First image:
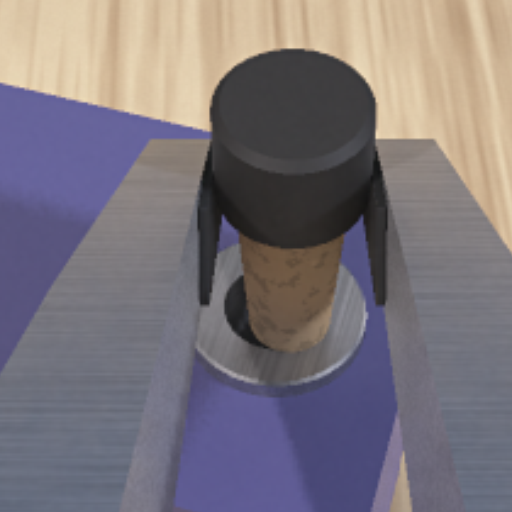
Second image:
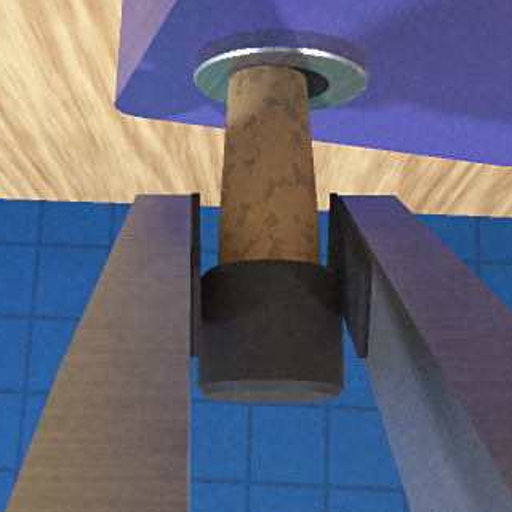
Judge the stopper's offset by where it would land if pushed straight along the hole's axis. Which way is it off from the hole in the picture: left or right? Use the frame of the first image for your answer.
Right
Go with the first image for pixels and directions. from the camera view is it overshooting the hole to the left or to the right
to the right
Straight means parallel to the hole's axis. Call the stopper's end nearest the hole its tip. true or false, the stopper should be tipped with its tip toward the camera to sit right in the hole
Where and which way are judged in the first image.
true
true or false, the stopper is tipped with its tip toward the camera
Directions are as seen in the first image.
false
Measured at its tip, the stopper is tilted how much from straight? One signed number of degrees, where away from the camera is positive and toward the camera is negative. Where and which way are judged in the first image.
+3°
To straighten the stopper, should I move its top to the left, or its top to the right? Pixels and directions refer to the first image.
Top to the right
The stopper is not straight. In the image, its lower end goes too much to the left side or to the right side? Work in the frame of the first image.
right
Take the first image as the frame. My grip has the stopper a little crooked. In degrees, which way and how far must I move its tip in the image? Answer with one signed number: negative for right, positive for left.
2°
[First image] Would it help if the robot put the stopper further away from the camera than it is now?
Yes
